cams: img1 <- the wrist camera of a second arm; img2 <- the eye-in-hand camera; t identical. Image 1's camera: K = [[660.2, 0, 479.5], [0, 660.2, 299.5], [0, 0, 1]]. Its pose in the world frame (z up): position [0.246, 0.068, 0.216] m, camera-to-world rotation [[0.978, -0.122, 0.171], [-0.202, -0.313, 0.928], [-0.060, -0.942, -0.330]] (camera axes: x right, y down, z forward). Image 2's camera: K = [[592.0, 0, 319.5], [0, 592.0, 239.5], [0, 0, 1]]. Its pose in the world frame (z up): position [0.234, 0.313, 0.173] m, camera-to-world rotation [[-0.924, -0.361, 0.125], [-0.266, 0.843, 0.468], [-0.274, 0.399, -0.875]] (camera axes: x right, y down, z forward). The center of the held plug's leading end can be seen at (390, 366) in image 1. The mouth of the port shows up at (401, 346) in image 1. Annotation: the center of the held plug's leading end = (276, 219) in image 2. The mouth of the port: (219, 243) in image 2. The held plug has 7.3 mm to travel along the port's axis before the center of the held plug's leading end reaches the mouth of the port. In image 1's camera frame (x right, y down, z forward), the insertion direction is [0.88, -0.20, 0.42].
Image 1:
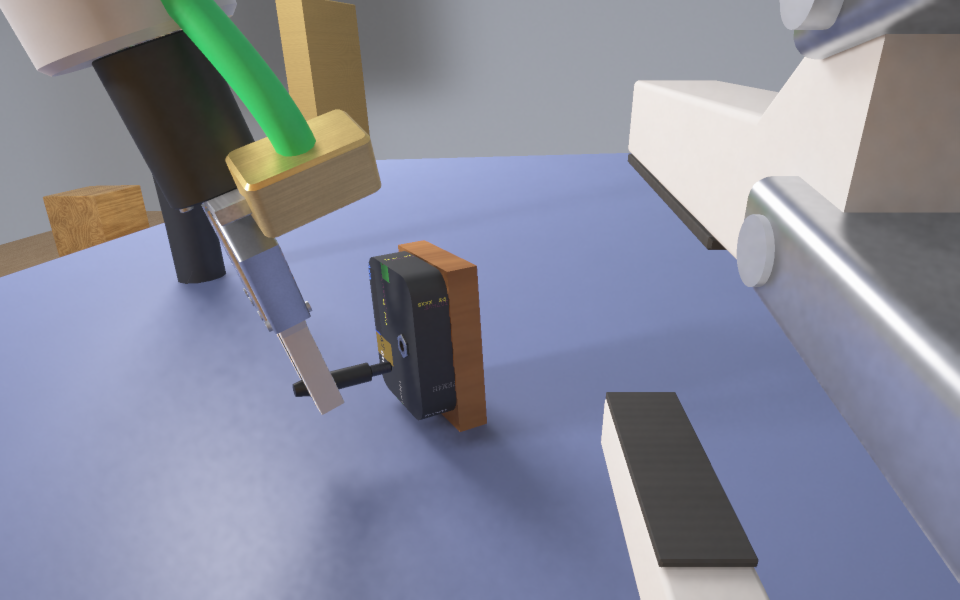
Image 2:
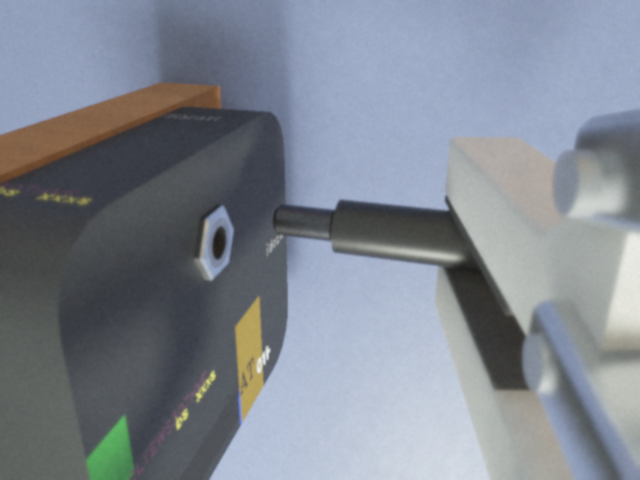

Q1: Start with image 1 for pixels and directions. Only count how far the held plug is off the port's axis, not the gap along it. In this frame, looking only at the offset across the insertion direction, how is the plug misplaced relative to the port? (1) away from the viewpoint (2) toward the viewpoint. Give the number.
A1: 1
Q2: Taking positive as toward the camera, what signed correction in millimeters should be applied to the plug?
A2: +2 mm
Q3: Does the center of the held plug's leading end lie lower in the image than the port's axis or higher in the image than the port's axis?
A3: Lower
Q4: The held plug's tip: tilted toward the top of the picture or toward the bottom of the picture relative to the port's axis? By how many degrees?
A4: Down, 1°
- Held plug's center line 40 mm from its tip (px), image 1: (307, 387)
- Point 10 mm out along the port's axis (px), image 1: (382, 351)
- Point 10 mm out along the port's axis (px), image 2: (276, 250)
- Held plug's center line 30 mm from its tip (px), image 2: (453, 239)
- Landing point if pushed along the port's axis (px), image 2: (237, 214)
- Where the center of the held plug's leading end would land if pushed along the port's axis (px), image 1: (404, 362)
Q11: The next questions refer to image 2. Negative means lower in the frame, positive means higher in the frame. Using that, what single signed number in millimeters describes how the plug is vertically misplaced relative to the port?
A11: +5 mm
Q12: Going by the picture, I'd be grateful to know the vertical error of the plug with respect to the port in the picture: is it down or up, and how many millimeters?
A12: Up, 5 mm
